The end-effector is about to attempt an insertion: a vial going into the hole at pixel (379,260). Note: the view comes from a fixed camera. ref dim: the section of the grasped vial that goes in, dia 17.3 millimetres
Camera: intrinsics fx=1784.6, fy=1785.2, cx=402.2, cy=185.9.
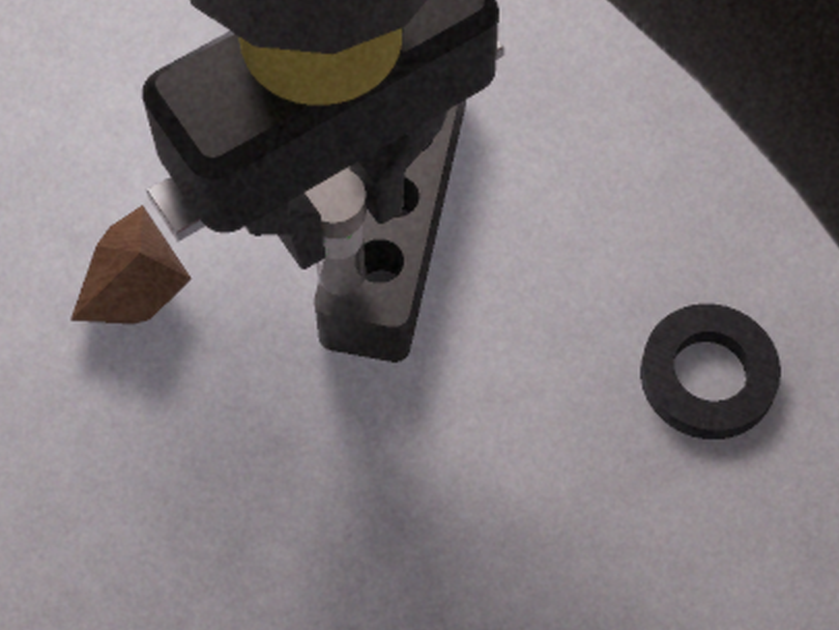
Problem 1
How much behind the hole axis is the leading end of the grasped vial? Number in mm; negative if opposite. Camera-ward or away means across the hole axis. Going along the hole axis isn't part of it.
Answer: -9.1
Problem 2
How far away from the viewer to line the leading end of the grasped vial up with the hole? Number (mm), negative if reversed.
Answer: 9.1
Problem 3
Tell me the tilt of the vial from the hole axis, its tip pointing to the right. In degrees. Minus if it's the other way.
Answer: 0
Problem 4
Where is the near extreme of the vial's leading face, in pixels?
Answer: (342, 294)
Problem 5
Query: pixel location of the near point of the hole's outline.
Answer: (381, 283)
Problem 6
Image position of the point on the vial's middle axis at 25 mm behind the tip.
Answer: (338, 242)
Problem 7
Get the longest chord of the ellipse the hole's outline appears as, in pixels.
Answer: 49
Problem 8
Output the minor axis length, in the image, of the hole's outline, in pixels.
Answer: 44
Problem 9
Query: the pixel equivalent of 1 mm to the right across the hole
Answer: 2.7
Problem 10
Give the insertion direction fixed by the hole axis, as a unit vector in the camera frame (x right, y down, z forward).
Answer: [0.01, 0.48, 0.87]
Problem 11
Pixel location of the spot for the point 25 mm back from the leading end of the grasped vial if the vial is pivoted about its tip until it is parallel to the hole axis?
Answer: (338, 242)
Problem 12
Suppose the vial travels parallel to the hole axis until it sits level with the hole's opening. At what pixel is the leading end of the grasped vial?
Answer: (342, 286)
